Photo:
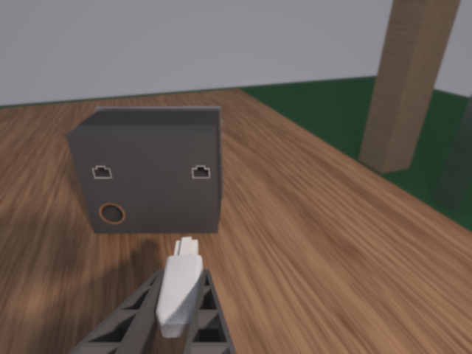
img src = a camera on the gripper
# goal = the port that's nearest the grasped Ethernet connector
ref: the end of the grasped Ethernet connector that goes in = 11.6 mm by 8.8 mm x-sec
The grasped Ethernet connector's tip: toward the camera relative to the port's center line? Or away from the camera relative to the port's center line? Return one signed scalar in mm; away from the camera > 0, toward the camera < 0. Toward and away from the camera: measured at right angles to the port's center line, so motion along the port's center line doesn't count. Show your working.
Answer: Leading end at [187, 244], port at [201, 173]
Gap along the axis ≈ 78.6 mm
Pushed straight in, it lands at [201, 177]
Its miss has a component of 3.9 px away from the camera
Scale that way ≈ 1.1 px/mm
Offset = 3.9 / 1.1 = 3.5 mm
=> 3.5

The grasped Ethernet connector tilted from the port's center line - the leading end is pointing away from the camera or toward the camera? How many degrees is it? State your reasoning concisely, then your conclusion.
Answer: If it were straight, the grasped Ethernet connector would be seen about 42° from end-on
It's seen about 40° from end-on
Its tail end leans 42 - 40 = 2° toward the camera, so its leading end points away from the camera
=> 2 degrees away
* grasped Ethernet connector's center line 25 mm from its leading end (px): [183, 278]
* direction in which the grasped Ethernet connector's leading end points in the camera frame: [-0.06, -0.46, 0.89]
